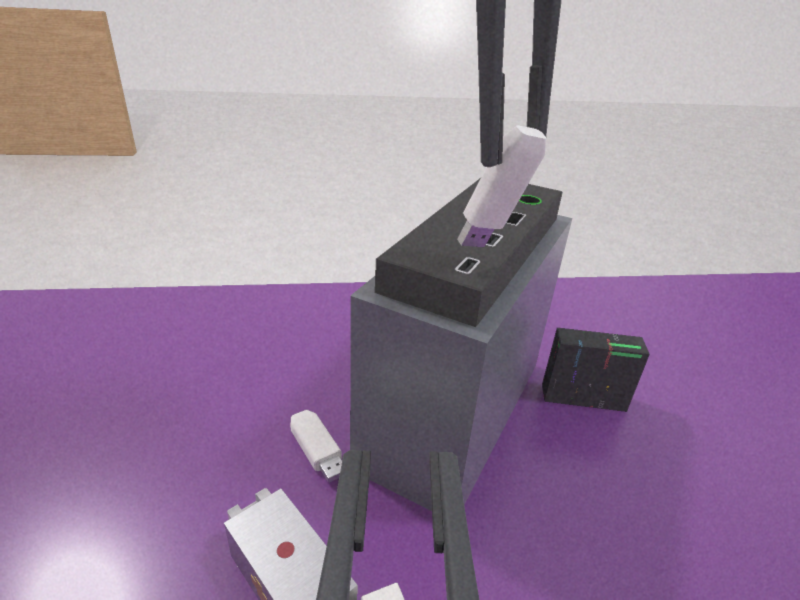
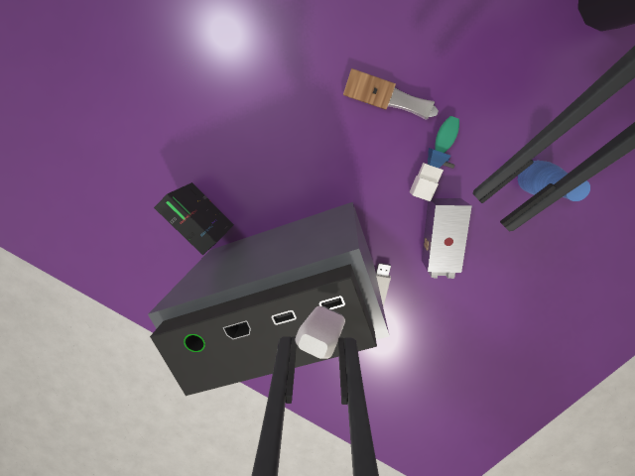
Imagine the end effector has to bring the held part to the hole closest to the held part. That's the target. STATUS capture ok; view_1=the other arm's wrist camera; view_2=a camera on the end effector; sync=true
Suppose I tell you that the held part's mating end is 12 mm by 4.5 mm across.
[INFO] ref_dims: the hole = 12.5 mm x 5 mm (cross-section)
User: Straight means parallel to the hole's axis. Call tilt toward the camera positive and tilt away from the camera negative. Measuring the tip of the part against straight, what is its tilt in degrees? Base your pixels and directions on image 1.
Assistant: -5.2°
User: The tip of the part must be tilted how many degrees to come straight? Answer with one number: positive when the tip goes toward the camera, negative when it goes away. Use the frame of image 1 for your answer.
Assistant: +5.2°
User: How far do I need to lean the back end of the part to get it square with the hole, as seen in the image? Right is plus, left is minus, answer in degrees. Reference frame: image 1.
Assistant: -18.0°
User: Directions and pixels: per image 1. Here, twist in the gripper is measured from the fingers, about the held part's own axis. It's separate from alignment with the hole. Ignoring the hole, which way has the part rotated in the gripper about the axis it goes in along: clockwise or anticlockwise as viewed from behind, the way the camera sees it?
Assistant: clockwise
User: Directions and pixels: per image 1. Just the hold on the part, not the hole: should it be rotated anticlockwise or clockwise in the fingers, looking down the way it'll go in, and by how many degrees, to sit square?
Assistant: Anticlockwise, 21.0°
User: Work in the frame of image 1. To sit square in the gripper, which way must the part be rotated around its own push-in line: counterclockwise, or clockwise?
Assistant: It must be rotated counterclockwise, by 21.0 degrees.
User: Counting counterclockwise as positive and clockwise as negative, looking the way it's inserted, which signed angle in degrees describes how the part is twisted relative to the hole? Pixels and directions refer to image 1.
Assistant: -39.8°
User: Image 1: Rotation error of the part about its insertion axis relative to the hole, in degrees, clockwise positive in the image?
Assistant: +39.8
